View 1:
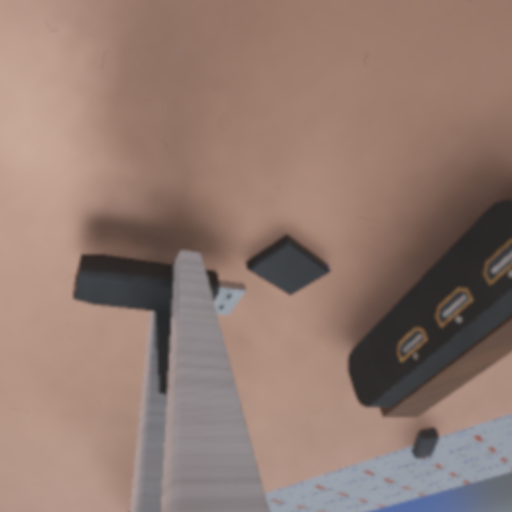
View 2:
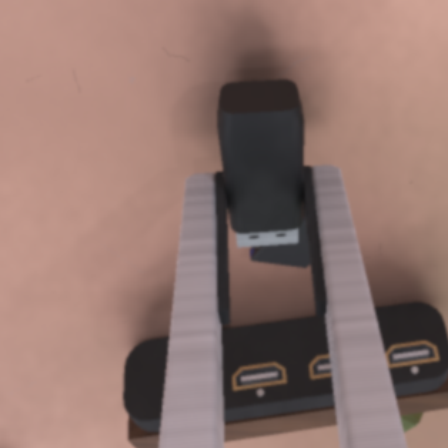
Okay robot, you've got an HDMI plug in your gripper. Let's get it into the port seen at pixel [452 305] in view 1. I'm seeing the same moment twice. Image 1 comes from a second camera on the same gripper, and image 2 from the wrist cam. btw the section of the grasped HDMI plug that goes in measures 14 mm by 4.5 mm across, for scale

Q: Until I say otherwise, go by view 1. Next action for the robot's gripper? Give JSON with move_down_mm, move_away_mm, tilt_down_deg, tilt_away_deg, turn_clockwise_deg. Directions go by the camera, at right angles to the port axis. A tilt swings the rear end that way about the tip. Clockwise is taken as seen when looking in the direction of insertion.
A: {"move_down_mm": -3.1, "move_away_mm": -15.1, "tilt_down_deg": 3, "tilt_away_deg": 3, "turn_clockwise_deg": -1}
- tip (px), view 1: [236, 297]
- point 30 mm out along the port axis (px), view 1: [374, 299]
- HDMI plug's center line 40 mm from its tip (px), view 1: [109, 281]
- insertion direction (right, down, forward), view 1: [0.95, 0.09, 0.31]
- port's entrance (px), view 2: [335, 364]
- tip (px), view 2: [267, 237]
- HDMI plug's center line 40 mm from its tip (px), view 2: [261, 128]
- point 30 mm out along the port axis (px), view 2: [333, 325]
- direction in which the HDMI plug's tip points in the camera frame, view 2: [-0.04, 0.61, 0.79]
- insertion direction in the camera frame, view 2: [0.03, 0.60, 0.80]
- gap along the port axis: 69.8 mm
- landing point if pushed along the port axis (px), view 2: [288, 349]
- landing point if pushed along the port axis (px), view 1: [419, 312]
